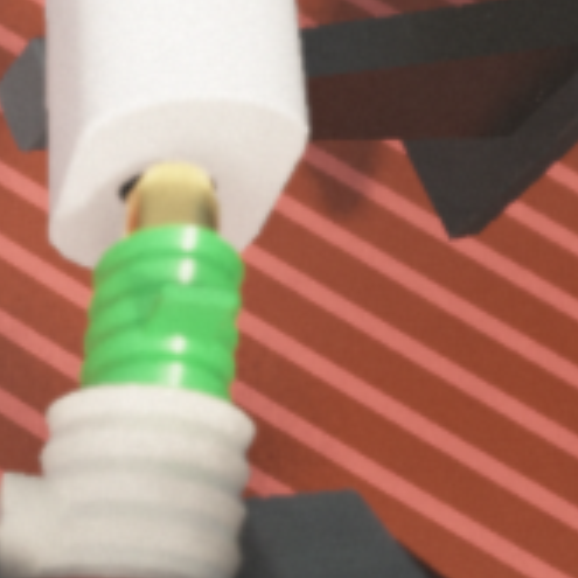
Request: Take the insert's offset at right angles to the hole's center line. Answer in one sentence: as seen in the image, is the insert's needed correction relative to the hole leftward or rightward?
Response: Its needed correction is leftward.

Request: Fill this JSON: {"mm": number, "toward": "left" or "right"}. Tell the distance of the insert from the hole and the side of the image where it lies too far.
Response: {"mm": 0.8, "toward": "right"}

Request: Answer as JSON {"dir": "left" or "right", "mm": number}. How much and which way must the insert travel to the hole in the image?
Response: {"dir": "left", "mm": 0.8}

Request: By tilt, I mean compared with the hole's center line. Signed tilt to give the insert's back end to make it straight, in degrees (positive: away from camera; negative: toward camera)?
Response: +2°

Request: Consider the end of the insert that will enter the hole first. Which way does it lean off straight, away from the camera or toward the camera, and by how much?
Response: Away from the camera, 2°

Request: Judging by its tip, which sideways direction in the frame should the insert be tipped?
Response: Left

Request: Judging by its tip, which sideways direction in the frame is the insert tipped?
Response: Right

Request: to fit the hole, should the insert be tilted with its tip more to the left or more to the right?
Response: left

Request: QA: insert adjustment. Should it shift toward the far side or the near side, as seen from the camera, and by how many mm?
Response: Far side, 8.2 mm

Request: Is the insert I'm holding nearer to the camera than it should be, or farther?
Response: It's nearer than it should be.

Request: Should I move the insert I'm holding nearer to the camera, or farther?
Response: I should move it farther.
